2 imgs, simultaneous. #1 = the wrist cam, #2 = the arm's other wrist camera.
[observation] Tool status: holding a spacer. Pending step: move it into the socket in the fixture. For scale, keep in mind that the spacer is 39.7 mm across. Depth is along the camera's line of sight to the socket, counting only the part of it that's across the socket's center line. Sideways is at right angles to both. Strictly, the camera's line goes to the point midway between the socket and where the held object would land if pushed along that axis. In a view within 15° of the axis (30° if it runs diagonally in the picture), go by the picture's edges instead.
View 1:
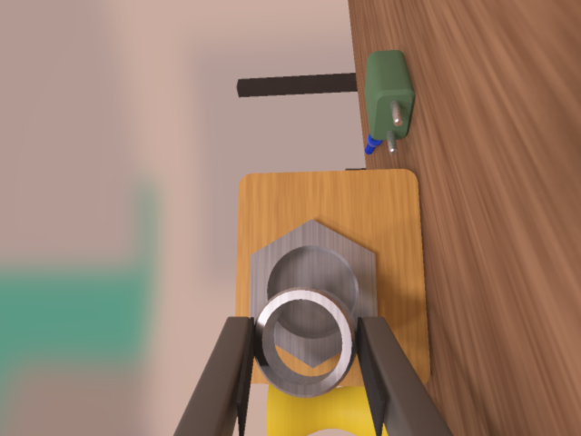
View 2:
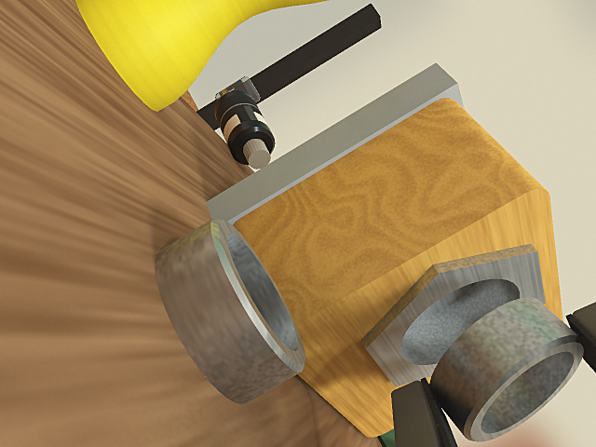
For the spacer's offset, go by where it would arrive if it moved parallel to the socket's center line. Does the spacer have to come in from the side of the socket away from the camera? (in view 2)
No
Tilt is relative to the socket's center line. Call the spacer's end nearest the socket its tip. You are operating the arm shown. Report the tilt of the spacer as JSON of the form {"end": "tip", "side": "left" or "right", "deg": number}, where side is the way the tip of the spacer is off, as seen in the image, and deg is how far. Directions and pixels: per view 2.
{"end": "tip", "side": "left", "deg": 8.8}
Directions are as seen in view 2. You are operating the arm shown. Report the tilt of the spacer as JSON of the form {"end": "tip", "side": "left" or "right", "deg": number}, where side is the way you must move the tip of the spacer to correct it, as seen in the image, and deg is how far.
{"end": "tip", "side": "right", "deg": 8.8}
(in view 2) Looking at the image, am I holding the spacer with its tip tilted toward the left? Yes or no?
Yes
